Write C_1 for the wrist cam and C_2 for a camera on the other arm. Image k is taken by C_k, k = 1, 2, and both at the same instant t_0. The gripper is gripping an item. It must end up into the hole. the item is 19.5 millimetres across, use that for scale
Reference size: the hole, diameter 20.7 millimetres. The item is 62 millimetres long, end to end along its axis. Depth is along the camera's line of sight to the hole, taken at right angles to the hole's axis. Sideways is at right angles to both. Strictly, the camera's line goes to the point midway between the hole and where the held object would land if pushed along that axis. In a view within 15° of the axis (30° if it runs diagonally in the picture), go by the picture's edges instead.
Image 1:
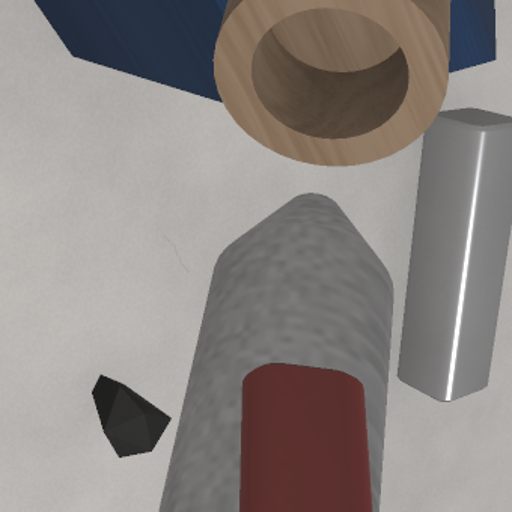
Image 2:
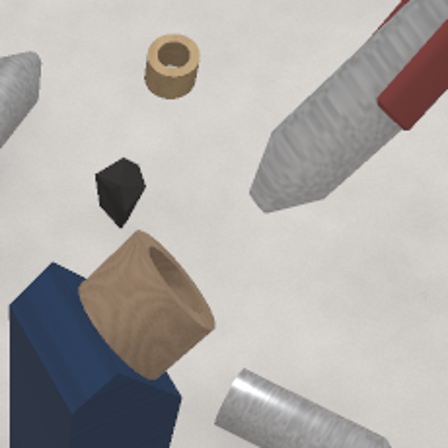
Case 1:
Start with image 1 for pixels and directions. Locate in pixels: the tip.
(313, 213)
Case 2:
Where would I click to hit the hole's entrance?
(329, 77)
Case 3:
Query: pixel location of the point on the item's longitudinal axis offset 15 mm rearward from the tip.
(299, 313)
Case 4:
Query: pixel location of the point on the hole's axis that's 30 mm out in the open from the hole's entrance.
(304, 240)
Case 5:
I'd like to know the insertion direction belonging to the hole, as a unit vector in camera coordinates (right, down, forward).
[0.13, -0.75, 0.65]
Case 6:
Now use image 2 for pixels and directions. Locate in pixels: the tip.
(257, 202)
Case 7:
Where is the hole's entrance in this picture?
(176, 280)
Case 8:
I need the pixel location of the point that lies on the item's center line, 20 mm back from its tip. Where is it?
(328, 137)
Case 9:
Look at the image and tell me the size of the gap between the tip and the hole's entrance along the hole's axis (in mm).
25.5
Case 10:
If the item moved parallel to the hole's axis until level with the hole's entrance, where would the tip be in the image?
(174, 278)
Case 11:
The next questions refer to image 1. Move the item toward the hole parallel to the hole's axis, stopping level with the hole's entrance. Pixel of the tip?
(333, 78)
